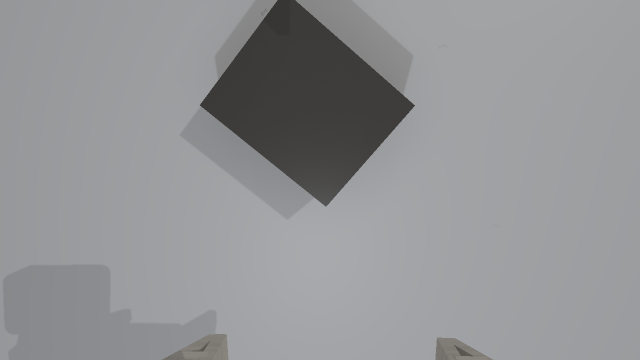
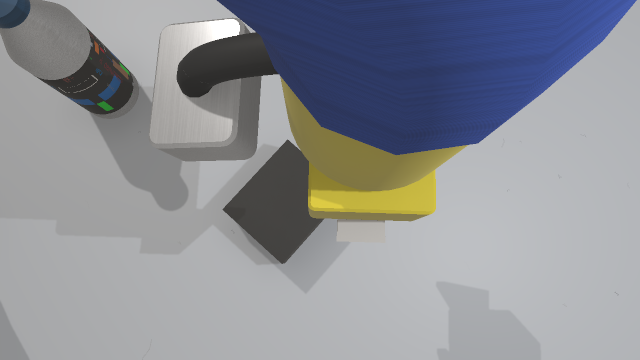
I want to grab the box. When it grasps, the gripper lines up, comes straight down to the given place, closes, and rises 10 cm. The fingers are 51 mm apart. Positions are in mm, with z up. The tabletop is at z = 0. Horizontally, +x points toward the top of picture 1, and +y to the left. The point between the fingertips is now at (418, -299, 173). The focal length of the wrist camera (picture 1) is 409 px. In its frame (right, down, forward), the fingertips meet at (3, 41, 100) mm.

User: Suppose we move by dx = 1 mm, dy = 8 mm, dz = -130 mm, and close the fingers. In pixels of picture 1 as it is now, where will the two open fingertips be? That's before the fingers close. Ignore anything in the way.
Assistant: (271, 197) and (363, 198)

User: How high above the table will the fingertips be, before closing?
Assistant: 43 mm

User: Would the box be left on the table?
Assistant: Yes.

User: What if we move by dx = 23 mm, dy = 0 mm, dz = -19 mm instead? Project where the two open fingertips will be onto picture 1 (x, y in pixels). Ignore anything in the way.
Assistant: (240, 232) and (424, 233)

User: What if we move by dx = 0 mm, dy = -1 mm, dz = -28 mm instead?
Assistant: (252, 290) and (416, 292)

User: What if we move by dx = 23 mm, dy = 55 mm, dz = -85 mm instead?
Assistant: (149, 176) and (265, 177)
